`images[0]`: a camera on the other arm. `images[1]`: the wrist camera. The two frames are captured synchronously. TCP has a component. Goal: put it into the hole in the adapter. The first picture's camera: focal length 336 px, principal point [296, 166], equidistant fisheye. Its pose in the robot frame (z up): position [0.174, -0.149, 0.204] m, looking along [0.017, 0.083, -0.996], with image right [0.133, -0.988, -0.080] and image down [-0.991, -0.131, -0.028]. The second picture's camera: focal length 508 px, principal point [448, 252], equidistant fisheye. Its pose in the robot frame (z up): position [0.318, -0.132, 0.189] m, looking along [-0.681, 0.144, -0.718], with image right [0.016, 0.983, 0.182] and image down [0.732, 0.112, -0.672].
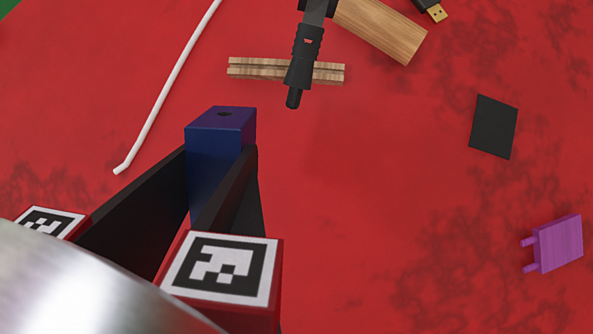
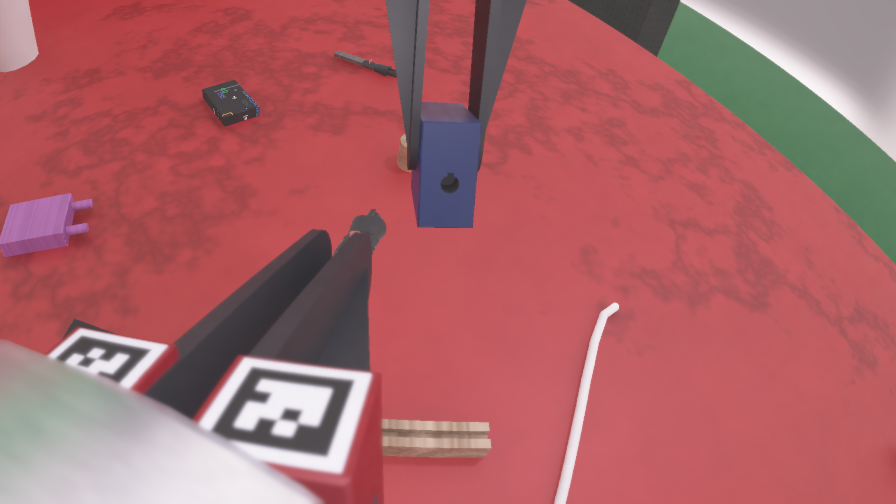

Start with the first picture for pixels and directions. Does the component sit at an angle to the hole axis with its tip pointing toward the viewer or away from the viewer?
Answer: Away
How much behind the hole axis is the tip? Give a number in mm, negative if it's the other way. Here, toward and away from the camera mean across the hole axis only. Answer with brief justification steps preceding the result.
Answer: The first picture: tip at [291, 107], hole at [224, 113]
The second picture: tip at [374, 218], hole at [449, 184]
Let g be the gap along the axis, d the offset away from the first picture's camera, and s the offset to the right in the first picture
s ≈ 25.4 mm
In the first picture it looks 2.6 mm out along the axis: 0.98 g + 0.22 d - 0.02 s = 2.6
In the second picture it looks 1.1 mm out along the axis: 0.32 g + 0.9 d - 0.28 s = 1.1
Solving: g = 1.2 mm, d = 8.7 mm
Answer: +8.7
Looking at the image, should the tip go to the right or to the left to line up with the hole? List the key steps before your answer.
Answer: Tip at [291, 107], hole at [224, 113]
Gap along the axis ≈ 1.4 mm
Pushed straight in, it lands at [291, 110]
Its miss has a component of 66.6 px to the right
Scale that way ≈ 2.62 px/mm
Offset = 66.6 / 2.62 = 25.4 mm
Answer: Left
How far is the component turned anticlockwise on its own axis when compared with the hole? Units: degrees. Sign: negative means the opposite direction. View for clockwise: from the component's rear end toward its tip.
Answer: 0
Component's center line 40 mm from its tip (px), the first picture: [316, 8]
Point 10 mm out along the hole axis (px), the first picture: [225, 87]
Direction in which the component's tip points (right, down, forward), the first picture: [-0.23, 0.88, 0.41]
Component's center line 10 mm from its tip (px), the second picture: [368, 228]
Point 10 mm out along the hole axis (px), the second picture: [453, 194]
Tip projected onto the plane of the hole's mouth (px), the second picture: [374, 217]
